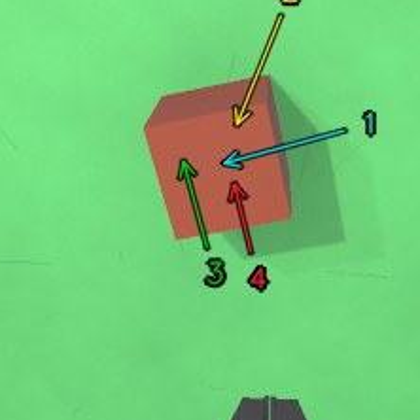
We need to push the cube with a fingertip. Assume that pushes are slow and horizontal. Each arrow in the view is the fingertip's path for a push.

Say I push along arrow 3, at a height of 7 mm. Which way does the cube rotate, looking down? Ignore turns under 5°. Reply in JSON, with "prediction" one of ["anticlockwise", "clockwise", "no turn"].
{"prediction": "clockwise"}
